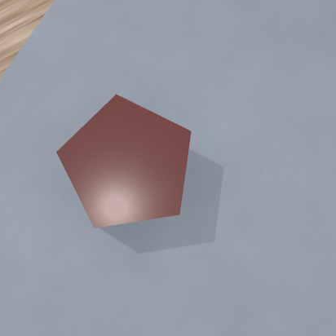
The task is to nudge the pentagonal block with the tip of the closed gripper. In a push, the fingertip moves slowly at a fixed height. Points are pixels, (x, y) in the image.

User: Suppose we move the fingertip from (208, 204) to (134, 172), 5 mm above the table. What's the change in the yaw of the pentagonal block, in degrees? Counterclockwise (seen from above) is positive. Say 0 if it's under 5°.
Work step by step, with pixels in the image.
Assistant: In the image, it goes mostly left.
The center of mass is at (126, 167).
The push's line passes through the center of mass.
Pushing left, through the center of mass, slides it with almost no turn.
Answer: 0
